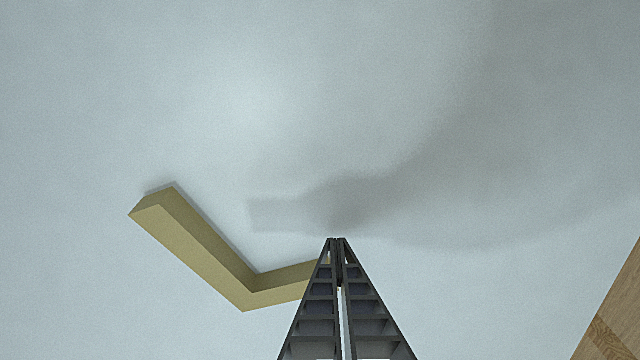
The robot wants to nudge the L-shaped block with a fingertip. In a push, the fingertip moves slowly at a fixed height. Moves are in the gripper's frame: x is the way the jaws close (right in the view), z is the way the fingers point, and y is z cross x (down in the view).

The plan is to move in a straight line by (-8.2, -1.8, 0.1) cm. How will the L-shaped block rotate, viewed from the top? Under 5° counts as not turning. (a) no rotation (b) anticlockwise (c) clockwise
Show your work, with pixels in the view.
The push goes from (335, 242) to (165, 217).
In the view, it goes mostly left.
The center of mass is at (243, 267).
The push's line passes above the center of mass.
Pushing left, above the center of mass, turns it counterclockwise.
Answer: b
